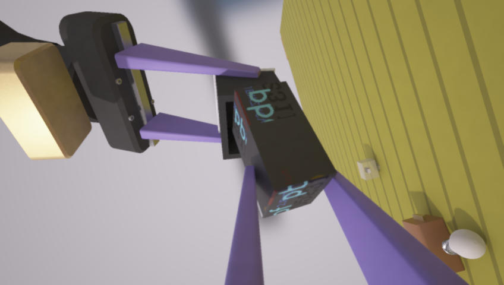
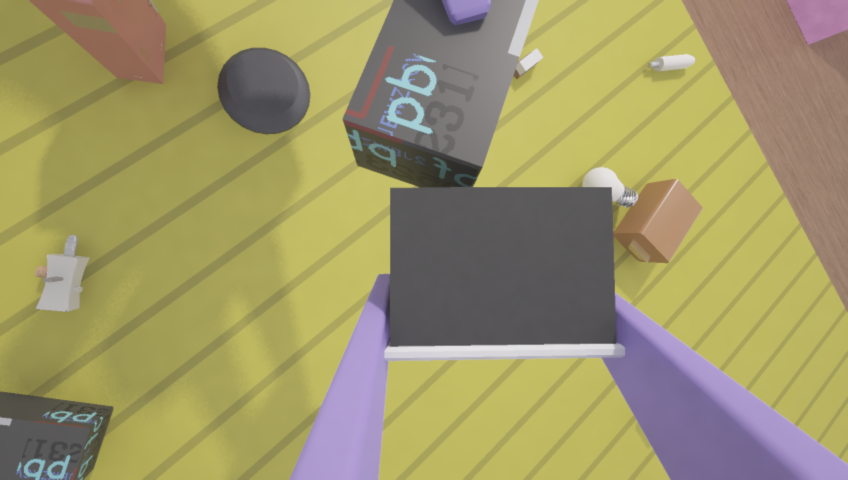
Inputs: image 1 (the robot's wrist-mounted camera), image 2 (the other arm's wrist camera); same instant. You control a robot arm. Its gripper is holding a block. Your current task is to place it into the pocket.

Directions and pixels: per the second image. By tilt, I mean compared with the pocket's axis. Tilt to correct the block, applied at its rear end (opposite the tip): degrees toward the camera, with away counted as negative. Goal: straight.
11°
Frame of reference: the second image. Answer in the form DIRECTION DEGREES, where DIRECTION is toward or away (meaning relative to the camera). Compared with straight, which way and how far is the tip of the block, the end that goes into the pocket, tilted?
toward 11
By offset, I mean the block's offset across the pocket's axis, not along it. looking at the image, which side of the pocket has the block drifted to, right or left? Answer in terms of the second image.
left
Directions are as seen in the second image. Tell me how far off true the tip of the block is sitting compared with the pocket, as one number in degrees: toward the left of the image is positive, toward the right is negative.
19°
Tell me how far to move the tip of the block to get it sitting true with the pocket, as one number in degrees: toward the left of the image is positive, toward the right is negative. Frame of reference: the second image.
-19°
